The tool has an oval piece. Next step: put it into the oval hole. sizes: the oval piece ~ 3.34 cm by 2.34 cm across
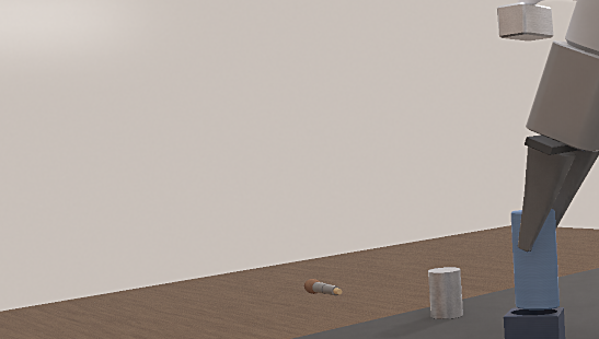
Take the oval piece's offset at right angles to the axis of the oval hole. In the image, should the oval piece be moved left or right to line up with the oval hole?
Left
